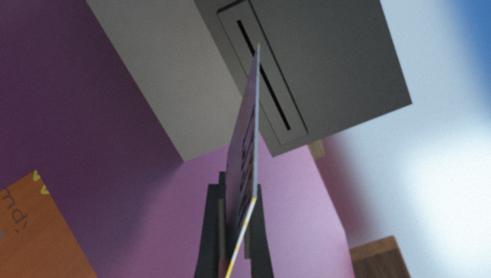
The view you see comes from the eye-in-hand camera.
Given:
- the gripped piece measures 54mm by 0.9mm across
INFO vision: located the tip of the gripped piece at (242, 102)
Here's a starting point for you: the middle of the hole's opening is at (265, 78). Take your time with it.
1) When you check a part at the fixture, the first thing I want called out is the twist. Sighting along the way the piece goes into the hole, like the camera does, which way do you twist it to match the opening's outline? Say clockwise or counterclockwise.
counterclockwise
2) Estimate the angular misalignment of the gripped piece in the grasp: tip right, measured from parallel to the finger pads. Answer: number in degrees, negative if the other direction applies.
3
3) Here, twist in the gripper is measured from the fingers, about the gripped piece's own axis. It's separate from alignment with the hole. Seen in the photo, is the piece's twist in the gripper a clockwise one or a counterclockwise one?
It's a clockwise twist.
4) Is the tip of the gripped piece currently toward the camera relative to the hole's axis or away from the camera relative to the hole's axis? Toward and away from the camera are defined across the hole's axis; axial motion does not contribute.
Away
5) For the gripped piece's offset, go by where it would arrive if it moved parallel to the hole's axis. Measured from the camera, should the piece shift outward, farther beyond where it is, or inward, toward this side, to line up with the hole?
Inward
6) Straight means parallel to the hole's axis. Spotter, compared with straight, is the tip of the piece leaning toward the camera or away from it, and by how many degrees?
Toward the camera, 8°
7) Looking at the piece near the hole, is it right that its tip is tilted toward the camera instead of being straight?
Yes
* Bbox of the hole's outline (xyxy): [236, 20, 290, 129]
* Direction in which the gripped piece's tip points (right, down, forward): [0.05, -0.60, 0.80]
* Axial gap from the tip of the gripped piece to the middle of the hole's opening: 13.1 mm
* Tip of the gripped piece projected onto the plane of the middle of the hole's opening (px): (243, 90)
